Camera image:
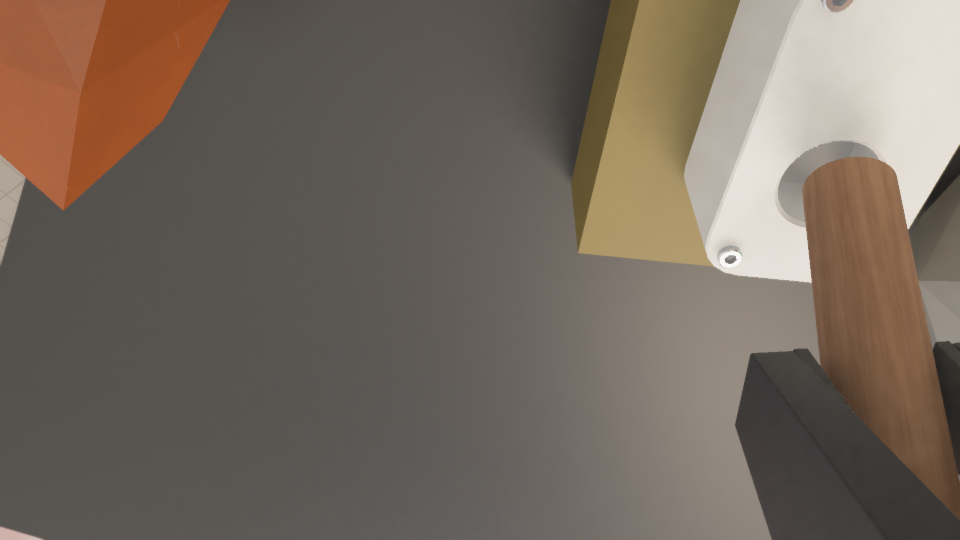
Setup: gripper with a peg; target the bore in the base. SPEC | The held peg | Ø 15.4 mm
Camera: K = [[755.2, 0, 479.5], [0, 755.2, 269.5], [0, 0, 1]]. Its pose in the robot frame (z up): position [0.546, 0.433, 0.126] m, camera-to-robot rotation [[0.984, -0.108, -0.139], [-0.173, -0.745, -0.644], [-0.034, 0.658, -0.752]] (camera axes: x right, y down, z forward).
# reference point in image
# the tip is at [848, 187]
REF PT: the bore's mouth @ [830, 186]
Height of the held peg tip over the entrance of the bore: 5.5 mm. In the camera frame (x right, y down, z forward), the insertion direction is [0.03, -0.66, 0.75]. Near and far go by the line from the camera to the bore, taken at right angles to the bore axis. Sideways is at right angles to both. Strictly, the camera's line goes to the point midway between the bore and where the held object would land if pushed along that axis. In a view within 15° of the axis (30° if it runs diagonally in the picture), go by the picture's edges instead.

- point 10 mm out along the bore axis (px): [848, 218]
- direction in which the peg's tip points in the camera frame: [0.16, -0.81, 0.57]
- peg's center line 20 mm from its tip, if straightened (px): [890, 259]
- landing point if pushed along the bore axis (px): [838, 170]
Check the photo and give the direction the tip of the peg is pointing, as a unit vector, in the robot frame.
[0.17, 0.21, -0.96]
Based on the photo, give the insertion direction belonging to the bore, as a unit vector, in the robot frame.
[0.00, 0.00, -1.00]
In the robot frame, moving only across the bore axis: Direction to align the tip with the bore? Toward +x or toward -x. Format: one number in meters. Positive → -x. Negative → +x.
0.0011
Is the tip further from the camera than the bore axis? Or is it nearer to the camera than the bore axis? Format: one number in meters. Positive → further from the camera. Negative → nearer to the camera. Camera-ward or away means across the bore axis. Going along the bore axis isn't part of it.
-0.0026
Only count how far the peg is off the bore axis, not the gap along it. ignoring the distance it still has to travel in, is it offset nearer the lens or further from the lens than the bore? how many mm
nearer the lens, 2.6 mm
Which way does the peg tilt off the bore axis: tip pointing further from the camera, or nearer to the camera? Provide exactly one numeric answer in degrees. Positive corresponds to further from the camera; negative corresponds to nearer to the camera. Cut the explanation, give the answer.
-6
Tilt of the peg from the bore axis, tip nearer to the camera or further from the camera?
nearer
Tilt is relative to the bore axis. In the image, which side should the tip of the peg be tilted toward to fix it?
Left
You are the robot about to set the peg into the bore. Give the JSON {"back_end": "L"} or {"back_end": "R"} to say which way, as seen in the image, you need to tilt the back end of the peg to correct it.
{"back_end": "R"}
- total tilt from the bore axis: 15°
